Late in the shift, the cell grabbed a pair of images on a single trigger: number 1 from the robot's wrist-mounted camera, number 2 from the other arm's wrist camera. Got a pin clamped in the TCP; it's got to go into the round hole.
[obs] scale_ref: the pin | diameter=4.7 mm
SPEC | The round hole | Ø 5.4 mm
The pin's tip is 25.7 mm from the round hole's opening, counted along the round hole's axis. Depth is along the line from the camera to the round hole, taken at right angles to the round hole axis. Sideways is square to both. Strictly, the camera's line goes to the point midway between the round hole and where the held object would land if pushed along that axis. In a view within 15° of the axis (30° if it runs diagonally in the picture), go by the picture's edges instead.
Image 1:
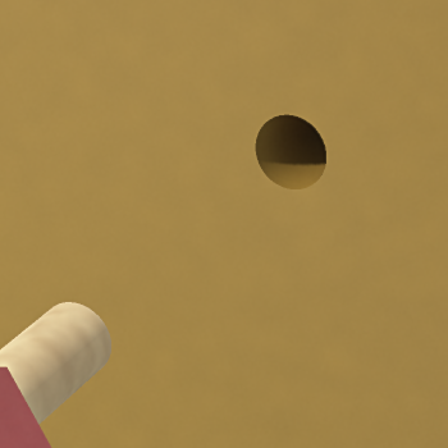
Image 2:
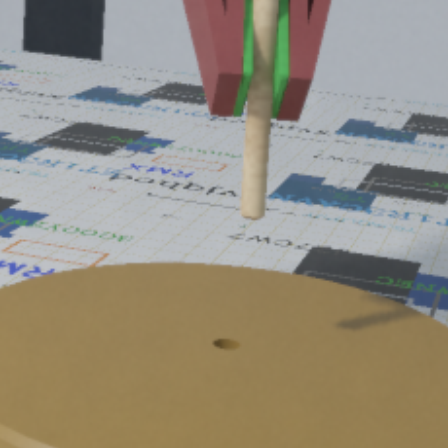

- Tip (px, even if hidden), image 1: (82, 333)
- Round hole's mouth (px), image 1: (290, 152)
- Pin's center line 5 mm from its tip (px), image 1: (41, 368)
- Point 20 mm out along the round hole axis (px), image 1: (135, 258)
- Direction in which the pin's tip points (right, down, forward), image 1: [0.57, -0.45, 0.68]
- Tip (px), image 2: (252, 218)
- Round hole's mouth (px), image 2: (226, 344)
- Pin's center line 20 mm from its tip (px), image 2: (258, 113)
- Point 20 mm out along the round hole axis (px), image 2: (235, 246)
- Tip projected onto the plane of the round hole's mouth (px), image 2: (240, 344)
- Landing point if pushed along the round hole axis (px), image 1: (286, 189)

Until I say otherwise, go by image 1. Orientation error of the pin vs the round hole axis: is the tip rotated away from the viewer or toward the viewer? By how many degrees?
4° away

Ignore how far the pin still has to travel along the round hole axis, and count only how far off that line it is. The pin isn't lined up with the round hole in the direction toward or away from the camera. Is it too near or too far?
Too far

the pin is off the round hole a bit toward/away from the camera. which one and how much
away, 2.0 mm

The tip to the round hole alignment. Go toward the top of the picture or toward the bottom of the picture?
Up

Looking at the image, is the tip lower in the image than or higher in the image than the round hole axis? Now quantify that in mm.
1.9 mm lower

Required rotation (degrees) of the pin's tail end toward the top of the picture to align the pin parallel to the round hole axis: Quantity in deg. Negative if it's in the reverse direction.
3

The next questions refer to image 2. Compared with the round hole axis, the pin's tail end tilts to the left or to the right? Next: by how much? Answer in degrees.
2° left

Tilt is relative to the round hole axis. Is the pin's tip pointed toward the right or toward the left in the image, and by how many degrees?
Toward the right, 2°
